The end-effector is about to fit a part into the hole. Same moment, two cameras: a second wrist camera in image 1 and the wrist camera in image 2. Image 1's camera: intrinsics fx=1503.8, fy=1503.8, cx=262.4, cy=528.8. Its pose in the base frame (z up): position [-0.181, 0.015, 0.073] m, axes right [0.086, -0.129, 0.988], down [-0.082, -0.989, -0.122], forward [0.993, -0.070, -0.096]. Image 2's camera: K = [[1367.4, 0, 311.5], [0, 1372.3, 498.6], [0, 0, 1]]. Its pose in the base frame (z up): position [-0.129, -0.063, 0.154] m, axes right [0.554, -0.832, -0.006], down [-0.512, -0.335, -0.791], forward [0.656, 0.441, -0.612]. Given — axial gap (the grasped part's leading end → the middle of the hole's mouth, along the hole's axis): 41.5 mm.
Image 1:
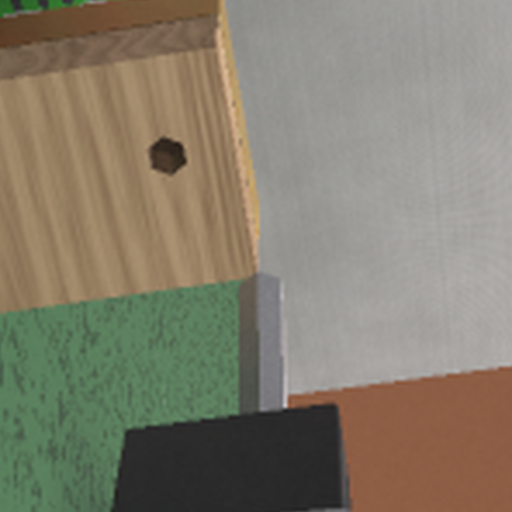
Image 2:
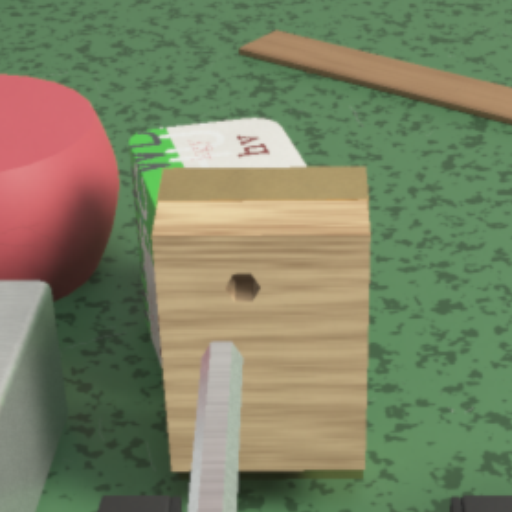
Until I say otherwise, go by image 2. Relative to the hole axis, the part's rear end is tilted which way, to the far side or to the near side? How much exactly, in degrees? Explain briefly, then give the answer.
Tip at [222, 356]
30 mm back along its center line: [212, 498]
If it were straight, that would be at [209, 499]
The difference has a component of 1.0 px to the near side
At about 7.09 px/mm, that's 1.0 / 7.09 = 0.1 mm
Its rear end leans asin(0.1 / 30) = 0° that way
=> 0 degrees
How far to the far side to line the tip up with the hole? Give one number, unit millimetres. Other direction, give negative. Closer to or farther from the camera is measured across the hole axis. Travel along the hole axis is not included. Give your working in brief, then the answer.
Image 2: tip at [222, 356], hole at [242, 287]
Image 1: tip at [261, 290], hole at [167, 156]
Let g be the gap along the axis, d the offset away from image 2's camera, and s the offset to the right in image 2
s ≈ -2.1 mm
In image 2 it looks 8.9 mm out along the axis: 0.49 g + 0.87 d + 0.01 s = 8.9
In image 1 it looks 12.3 mm across the axis (right is positive): -0.98 d + 0.19 s = 12.3
Solving: g = 41.2 mm, d = -13.0 mm
=> 13.0
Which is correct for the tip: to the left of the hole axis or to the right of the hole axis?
Left
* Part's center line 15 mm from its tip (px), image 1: [262, 362]
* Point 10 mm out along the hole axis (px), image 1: [163, 188]
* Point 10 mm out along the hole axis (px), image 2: [240, 320]
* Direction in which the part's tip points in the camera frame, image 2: [-0.02, -0.61, 0.79]
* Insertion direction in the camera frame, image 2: [-0.01, -0.61, 0.79]
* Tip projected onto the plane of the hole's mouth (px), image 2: [234, 211]
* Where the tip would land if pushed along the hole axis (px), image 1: [261, 137]
